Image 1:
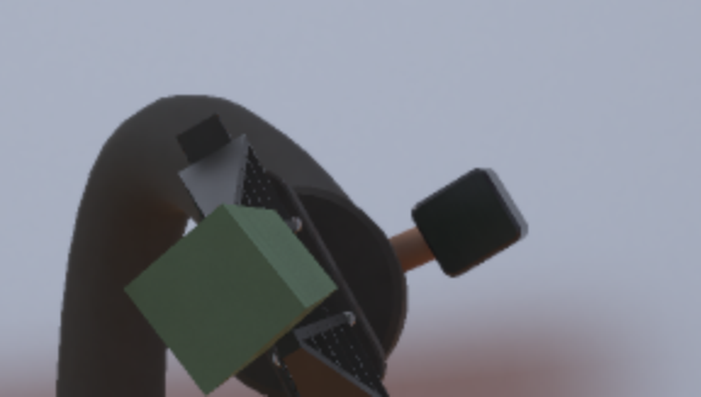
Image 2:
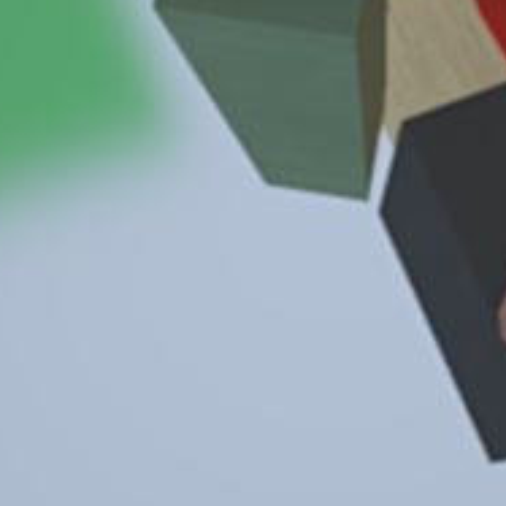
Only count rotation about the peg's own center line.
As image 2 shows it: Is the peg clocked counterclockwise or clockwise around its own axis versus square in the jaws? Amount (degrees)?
Clockwise, 10.2°
